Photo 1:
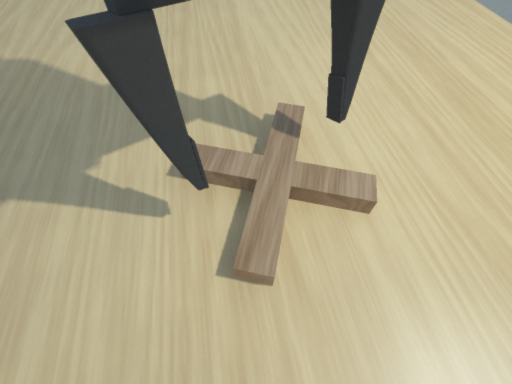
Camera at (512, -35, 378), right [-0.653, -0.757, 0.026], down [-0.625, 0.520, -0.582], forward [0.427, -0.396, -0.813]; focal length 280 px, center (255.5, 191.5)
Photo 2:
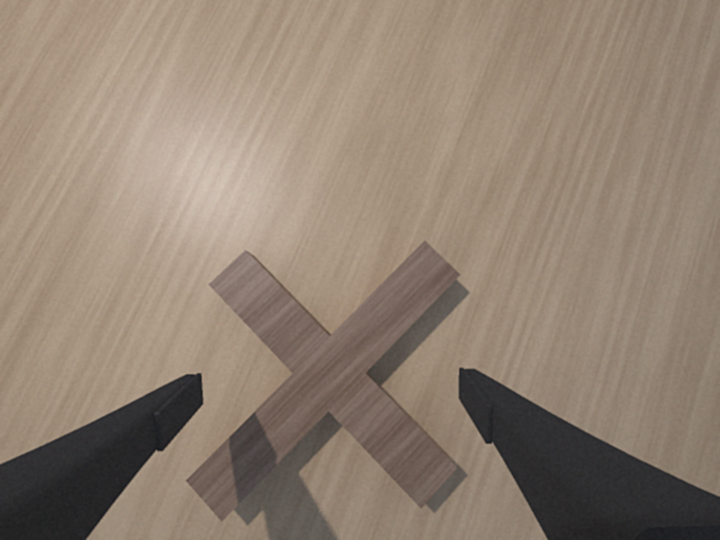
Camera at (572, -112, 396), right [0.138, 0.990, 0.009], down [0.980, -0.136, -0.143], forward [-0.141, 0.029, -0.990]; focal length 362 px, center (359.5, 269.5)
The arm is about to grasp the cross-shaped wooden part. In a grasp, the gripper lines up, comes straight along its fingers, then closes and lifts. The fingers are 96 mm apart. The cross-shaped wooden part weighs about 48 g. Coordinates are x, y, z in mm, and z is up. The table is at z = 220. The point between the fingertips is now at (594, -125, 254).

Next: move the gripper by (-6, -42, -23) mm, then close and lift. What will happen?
A finger hits the cross-shaped wooden part on the way in.

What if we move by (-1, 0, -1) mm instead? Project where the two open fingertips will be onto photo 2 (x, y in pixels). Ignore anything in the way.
(204, 384) and (456, 378)
